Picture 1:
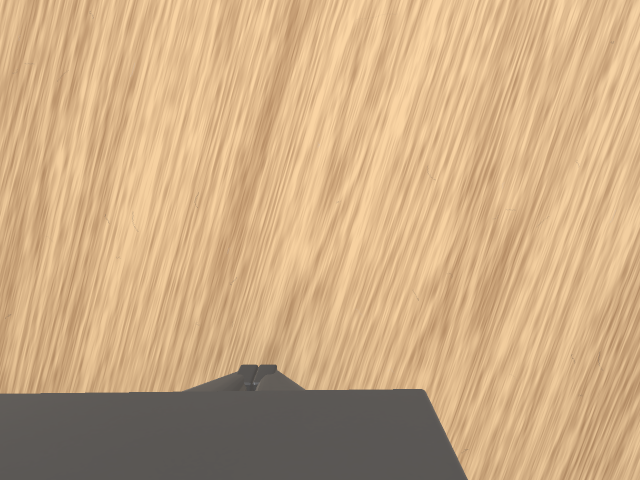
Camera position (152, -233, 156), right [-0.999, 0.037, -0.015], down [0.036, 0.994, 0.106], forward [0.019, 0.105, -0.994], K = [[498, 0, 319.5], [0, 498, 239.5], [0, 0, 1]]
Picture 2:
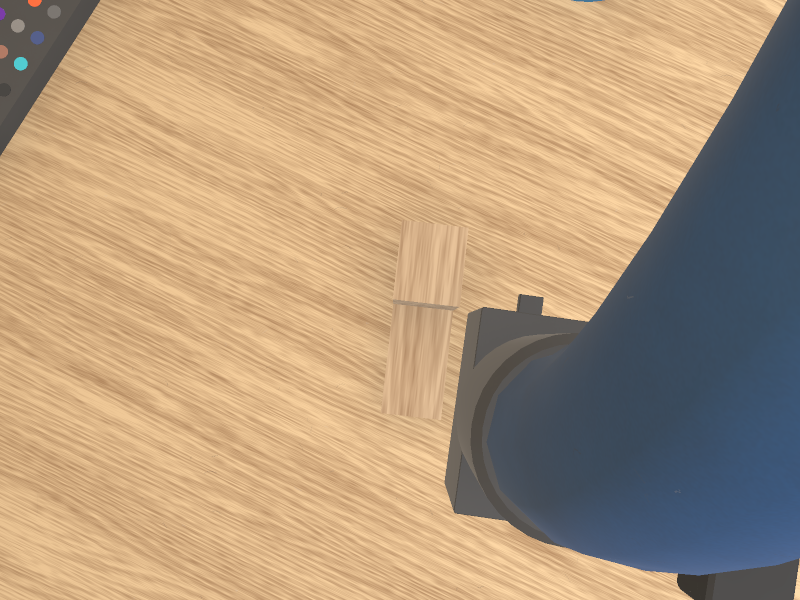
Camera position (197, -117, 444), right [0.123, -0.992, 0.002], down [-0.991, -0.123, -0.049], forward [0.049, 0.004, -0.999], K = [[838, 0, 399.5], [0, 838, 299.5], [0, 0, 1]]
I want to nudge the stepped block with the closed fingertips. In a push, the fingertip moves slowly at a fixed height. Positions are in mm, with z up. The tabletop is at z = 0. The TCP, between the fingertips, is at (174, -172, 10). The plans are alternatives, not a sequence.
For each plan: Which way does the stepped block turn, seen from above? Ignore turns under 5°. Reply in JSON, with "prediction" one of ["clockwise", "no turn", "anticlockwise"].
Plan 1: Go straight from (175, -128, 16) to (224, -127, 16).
{"prediction": "no turn"}
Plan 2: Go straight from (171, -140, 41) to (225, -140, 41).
{"prediction": "anticlockwise"}
